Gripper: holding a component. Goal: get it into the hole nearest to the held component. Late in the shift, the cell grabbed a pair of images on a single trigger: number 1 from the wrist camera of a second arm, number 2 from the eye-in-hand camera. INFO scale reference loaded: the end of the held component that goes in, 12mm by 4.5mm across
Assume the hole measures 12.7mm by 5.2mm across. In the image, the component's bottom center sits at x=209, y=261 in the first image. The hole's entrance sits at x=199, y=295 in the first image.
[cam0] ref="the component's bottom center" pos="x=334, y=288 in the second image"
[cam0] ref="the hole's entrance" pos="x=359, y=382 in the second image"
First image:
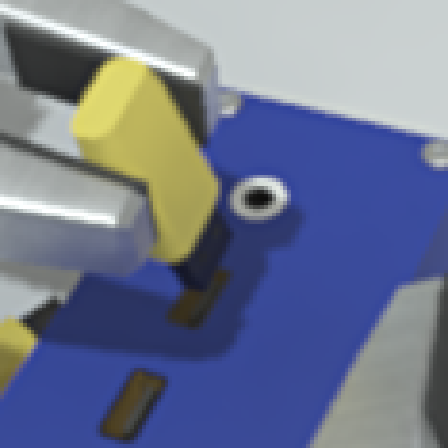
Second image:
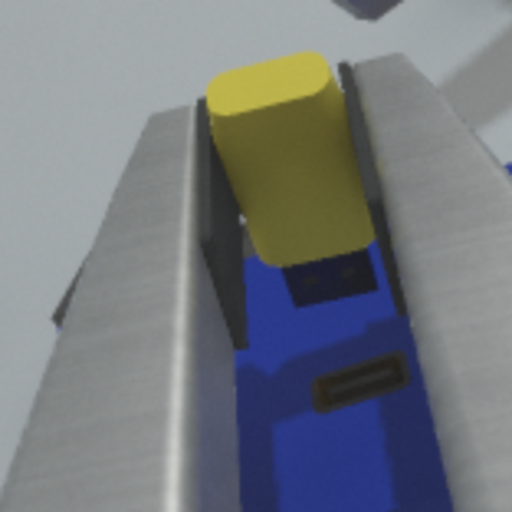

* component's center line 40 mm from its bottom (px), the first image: x=114, y=106
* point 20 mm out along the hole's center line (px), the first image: x=182, y=218
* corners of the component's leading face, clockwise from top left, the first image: x=212, y=230, x=235, y=234, x=206, y=294, x=183, y=289
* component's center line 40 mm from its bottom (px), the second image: x=270, y=95
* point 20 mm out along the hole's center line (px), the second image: x=304, y=290
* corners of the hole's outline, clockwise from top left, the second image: x=316, y=382, x=398, y=355, x=404, y=382, x=320, y=409
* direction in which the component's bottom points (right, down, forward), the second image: [0.33, 0.68, 0.66]
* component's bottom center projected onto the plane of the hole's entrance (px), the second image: x=370, y=350
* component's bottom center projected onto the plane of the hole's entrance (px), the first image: x=219, y=314
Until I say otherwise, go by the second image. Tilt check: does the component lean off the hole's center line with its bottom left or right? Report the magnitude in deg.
left, 7 degrees
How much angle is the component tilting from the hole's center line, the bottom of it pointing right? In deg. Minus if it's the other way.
-7
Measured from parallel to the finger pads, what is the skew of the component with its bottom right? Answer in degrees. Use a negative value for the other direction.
0
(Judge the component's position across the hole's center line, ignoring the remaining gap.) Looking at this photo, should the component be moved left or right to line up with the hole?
It should be moved left.
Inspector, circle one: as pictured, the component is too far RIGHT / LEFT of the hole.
Right
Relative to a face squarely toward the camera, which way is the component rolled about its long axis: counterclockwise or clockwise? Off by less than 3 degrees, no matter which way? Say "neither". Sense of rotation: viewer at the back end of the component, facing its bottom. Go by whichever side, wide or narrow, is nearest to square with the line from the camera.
clockwise
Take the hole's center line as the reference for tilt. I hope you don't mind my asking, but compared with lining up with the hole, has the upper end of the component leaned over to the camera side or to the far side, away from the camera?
Camera side
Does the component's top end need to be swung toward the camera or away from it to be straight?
The top end needs to be swung away from the camera.
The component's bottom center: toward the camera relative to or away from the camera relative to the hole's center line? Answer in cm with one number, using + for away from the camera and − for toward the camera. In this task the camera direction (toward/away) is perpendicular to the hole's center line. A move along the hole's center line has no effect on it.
0.44
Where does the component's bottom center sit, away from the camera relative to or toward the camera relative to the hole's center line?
away
